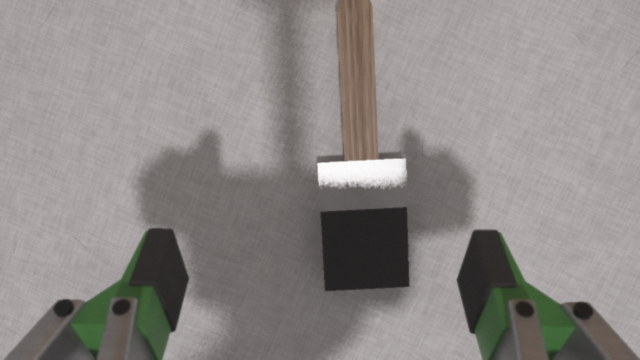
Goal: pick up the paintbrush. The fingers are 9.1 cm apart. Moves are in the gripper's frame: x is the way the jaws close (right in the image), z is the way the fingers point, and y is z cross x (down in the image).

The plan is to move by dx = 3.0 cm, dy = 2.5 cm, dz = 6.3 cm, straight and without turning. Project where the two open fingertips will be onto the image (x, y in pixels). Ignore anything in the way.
(288, 180) and (487, 180)

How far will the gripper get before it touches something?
All the way

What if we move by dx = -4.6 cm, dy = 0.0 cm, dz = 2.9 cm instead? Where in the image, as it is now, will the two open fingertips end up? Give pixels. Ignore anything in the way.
(74, 192) and (320, 193)

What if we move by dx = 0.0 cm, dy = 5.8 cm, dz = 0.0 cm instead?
(210, 343) and (434, 344)

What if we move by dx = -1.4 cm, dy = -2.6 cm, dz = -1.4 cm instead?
(98, 236) and (444, 237)

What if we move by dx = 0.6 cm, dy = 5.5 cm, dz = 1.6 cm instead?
(230, 305) and (442, 306)

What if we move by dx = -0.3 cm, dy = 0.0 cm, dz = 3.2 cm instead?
(192, 187) and (436, 188)

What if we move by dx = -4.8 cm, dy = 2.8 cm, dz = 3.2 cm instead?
(97, 235) and (316, 235)

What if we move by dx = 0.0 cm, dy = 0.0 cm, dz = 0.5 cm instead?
(185, 243) and (460, 244)

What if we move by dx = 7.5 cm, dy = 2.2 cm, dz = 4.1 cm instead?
(392, 210) and (610, 211)
